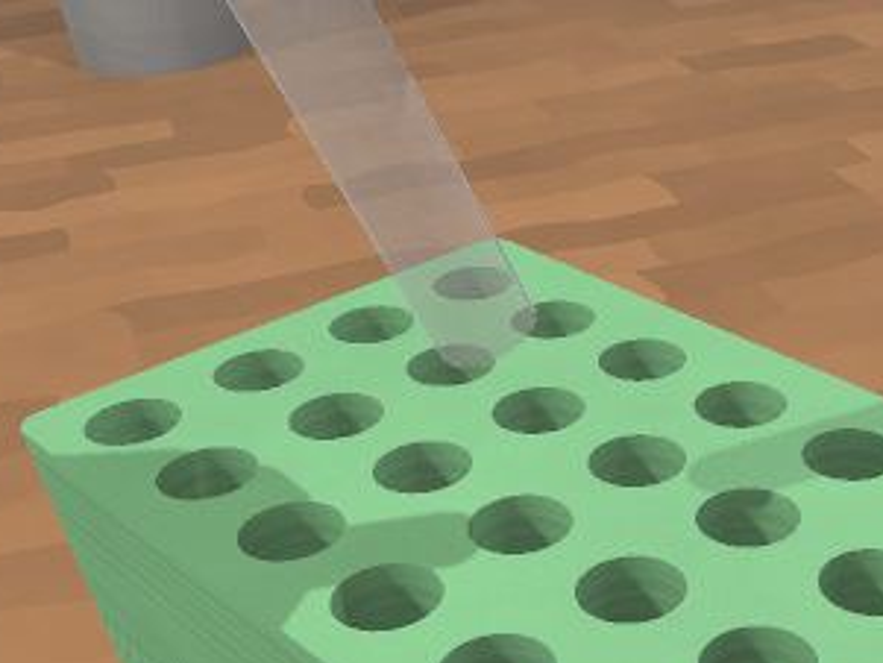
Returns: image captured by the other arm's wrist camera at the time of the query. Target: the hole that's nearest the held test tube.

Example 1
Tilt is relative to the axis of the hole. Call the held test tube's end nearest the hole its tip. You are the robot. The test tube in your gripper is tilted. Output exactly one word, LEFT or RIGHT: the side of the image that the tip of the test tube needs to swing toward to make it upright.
LEFT
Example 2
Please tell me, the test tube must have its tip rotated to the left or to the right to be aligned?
To the left.
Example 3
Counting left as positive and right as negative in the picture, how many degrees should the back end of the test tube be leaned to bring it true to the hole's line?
-21°
